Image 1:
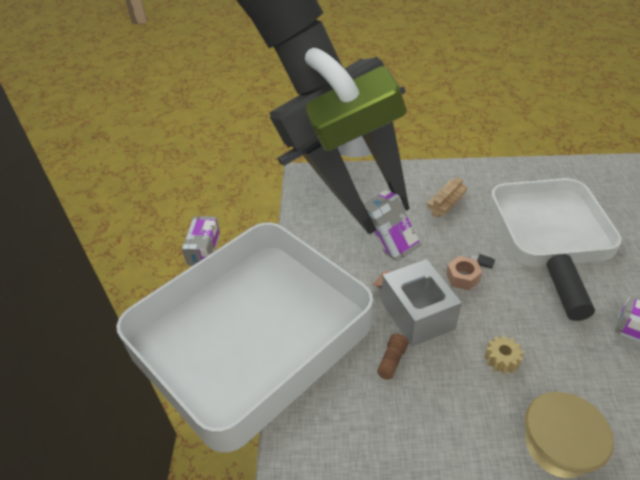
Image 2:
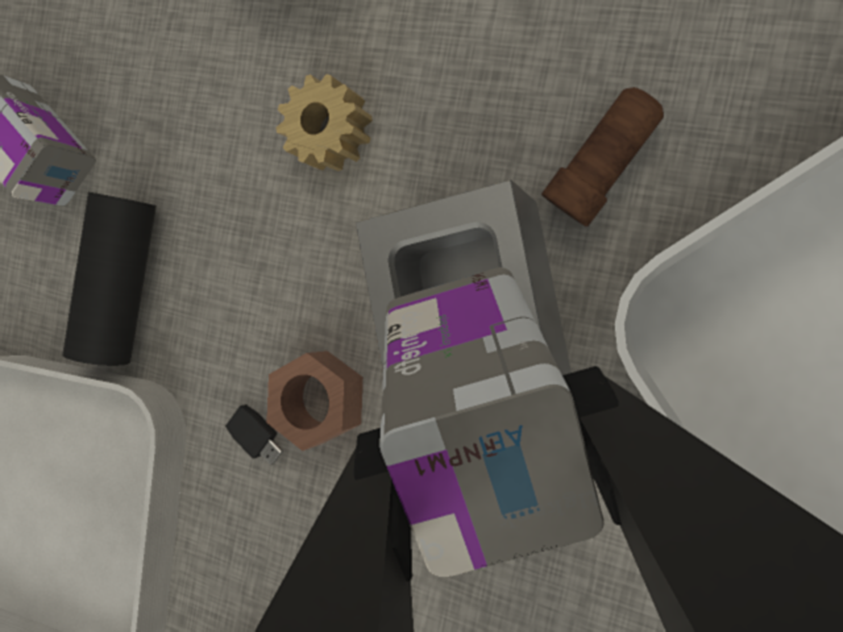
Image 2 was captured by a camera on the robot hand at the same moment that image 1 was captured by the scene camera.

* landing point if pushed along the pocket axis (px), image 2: (511, 334)
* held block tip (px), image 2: (463, 340)
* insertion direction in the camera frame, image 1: [0.04, 0.71, 0.70]
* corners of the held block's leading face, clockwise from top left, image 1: (383, 253), (408, 237), (422, 245), (397, 262)
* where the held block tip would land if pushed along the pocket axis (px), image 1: (399, 284)
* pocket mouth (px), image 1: (423, 291)

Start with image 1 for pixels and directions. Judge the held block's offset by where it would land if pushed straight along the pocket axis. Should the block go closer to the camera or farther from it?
Closer

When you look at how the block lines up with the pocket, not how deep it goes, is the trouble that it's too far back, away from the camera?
Yes

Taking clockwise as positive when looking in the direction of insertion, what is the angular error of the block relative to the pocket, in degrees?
-2°

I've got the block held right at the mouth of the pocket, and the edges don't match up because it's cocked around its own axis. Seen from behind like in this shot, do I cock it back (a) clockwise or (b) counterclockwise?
a
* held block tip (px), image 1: (402, 249)
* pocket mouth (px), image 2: (448, 288)
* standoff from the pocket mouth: 51 mm

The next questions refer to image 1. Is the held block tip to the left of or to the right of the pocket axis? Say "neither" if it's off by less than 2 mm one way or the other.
left

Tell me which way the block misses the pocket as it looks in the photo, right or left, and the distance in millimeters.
Left, 24 millimeters

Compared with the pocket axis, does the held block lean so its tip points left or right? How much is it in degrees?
right, 28 deg

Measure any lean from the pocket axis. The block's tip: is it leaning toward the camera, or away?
toward

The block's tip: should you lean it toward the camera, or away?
away
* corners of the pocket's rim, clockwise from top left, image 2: (389, 248), (488, 223), (510, 330), (408, 350)

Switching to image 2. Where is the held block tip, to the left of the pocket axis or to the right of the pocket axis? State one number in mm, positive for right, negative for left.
20

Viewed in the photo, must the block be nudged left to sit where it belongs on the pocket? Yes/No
Yes
